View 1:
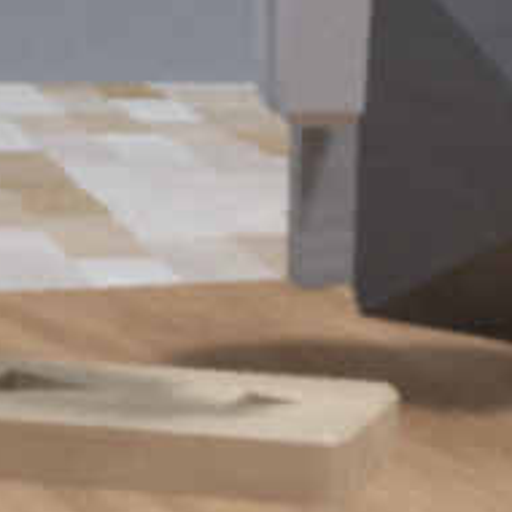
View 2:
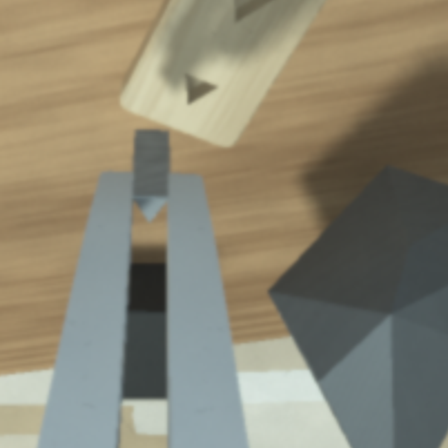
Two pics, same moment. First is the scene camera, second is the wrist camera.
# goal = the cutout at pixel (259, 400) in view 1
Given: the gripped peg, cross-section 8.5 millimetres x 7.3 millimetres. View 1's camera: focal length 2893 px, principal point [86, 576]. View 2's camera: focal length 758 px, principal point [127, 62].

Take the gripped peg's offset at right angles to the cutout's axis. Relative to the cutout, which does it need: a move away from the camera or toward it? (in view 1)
away

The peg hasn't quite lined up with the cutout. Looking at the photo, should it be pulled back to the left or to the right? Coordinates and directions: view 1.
It should be pulled back to the left.

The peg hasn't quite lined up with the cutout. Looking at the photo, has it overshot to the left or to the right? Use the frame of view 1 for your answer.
It has overshot to the right.
